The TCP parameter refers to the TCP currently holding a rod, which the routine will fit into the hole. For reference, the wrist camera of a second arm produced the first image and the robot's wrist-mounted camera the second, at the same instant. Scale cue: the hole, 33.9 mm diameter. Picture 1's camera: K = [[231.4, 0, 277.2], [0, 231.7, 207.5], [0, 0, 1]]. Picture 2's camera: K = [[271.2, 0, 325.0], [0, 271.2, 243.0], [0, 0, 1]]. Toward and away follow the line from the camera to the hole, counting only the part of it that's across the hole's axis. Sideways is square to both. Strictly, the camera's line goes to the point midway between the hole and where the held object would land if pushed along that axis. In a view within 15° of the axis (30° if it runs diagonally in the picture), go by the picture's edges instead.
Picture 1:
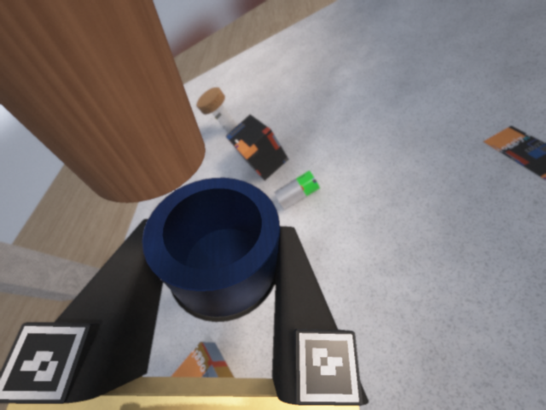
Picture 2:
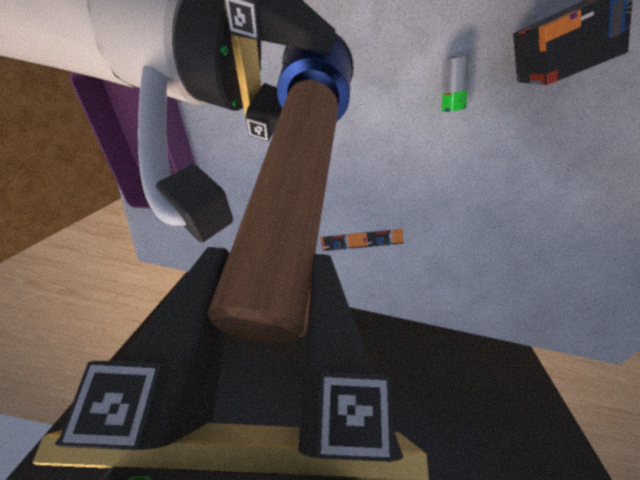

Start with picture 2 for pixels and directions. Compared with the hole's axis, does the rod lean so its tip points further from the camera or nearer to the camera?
Further

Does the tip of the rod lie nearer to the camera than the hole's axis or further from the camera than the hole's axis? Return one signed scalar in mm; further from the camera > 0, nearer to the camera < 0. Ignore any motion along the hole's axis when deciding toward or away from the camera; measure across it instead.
-12.1

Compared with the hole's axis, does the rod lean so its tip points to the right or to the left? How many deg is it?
3° right

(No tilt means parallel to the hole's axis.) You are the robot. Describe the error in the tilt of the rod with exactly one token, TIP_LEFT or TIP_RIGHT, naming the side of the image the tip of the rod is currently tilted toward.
TIP_RIGHT
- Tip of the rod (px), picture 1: [152, 163]
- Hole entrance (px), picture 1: [213, 223]
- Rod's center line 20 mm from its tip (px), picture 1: [104, 88]
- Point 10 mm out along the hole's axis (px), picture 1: [208, 206]
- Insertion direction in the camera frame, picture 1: [-0.05, 0.61, 0.79]
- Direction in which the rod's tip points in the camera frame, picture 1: [0.03, 0.58, 0.81]
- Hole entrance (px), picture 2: [313, 97]
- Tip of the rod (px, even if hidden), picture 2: [312, 105]
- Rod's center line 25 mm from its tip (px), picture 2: [305, 132]
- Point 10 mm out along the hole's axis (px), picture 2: [311, 107]
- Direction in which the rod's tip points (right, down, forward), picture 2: [0.12, -0.83, 0.55]
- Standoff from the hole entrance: 25.6 mm
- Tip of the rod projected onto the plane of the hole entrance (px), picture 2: [317, 79]
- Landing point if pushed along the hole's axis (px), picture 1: [180, 219]
